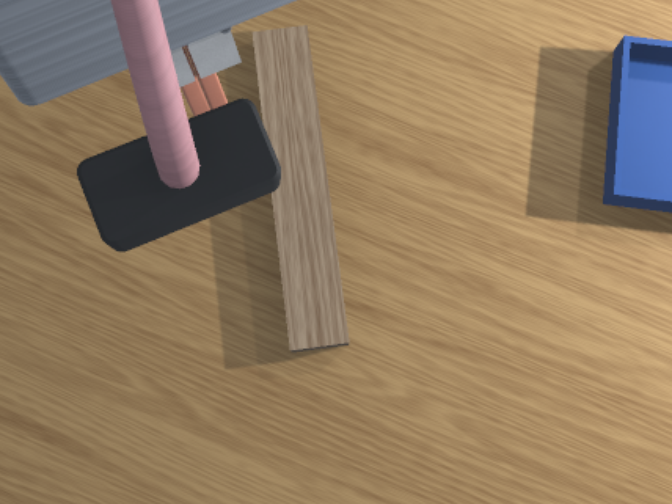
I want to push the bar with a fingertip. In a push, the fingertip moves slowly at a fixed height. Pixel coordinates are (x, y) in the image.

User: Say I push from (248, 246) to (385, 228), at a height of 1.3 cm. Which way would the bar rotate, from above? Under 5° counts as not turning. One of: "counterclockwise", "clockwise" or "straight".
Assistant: counterclockwise
